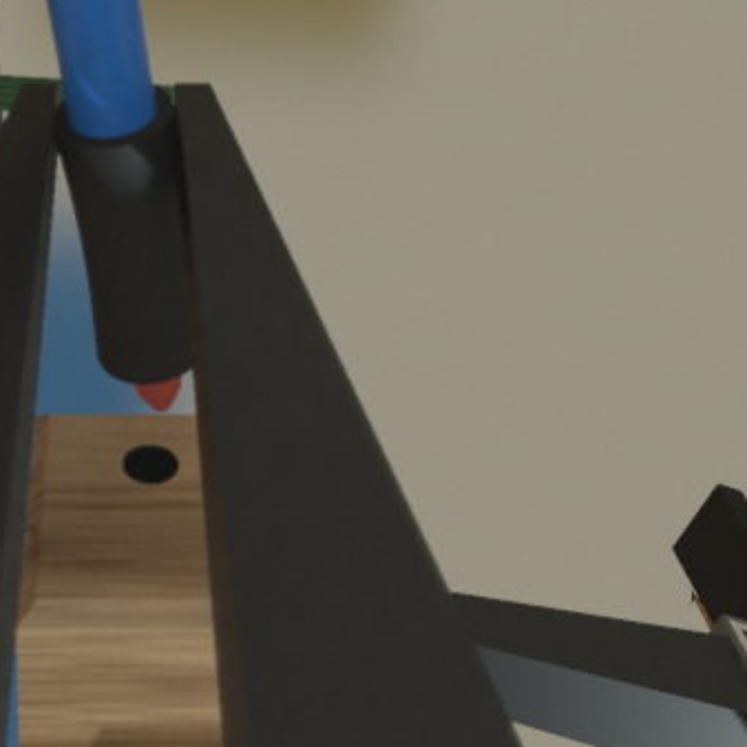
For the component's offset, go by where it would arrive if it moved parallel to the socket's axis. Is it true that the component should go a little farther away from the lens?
No

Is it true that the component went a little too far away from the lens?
Yes

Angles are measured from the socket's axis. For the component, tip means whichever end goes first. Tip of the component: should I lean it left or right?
Left.

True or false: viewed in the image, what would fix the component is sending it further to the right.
False

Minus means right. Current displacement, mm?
-1.0 mm

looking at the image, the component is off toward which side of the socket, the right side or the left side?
the right side

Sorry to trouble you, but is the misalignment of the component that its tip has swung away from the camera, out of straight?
Yes

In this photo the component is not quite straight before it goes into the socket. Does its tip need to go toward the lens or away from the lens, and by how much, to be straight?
Toward the lens, 7°

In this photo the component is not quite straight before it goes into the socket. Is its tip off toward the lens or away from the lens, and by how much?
Away from the lens, 7°
